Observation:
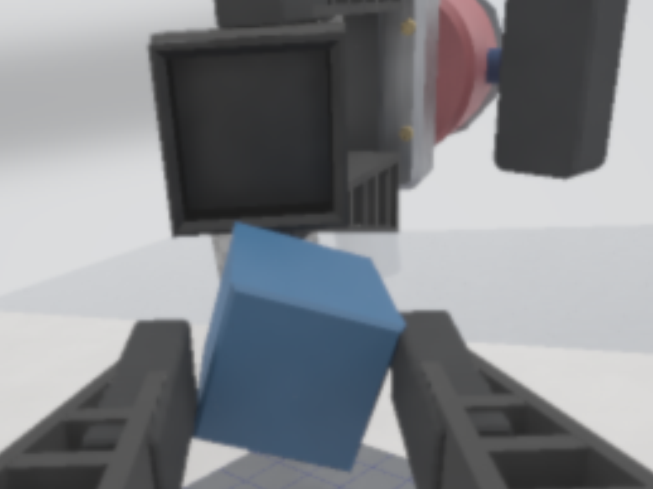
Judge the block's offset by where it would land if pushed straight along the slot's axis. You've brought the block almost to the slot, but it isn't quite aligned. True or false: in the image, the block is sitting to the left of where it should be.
False
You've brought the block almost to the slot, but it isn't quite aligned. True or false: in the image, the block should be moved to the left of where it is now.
True
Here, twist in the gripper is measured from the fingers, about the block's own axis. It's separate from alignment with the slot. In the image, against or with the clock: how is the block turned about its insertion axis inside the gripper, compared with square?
with the clock
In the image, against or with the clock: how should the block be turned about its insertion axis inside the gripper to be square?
against the clock
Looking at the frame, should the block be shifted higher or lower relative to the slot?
Higher
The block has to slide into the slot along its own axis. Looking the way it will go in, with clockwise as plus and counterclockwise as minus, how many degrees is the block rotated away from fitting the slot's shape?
+19°
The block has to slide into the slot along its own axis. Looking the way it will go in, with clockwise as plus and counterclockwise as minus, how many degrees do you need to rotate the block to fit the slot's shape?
-19°
